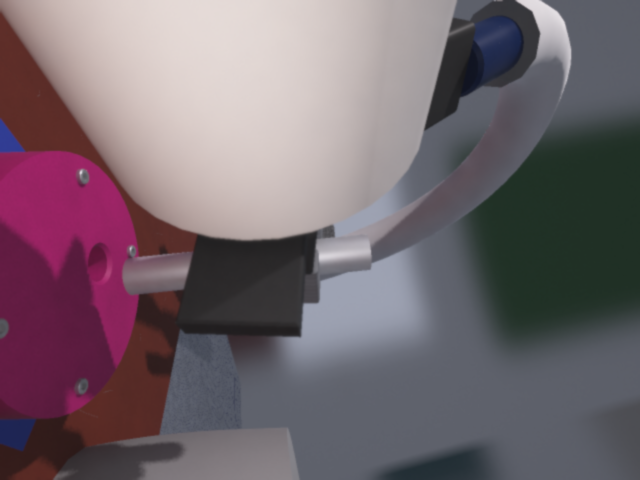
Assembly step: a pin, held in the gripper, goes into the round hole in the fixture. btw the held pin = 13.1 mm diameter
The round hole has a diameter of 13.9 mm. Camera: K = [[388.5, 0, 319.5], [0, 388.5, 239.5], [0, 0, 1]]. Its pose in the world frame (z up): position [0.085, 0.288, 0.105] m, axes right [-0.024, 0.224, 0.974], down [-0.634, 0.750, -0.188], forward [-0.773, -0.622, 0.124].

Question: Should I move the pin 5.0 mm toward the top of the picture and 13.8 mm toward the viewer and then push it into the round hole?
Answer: No. That move goes the wrong way. Swing the pin's back end 4° toward the bottom of the picture and 3° toward the viewer, pivoting on its leading end. Shift the pin 5.0 mm toward the top of the picture and 13.8 mm away from the viewer. Then guide it straight in.
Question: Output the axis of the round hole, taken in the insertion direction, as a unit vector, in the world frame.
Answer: [0.00, -0.21, -0.98]
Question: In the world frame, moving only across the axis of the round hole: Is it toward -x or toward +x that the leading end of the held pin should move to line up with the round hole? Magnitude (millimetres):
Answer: 8.3 mm -x
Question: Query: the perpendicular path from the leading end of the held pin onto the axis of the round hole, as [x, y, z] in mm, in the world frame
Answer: [-8.3, -11.8, 2.5]
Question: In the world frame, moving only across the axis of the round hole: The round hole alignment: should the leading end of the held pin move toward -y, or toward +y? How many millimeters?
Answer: 11.8 mm -y
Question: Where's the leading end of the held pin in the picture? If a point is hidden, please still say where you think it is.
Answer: [131, 276]
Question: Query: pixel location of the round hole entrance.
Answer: [100, 263]
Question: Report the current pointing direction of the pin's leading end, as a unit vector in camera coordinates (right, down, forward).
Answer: [-0.99, 0.10, -0.04]
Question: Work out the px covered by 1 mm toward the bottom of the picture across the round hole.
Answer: 2.6
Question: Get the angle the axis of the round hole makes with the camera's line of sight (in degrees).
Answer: 60
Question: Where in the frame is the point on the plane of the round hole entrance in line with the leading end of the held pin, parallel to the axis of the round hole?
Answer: [78, 277]
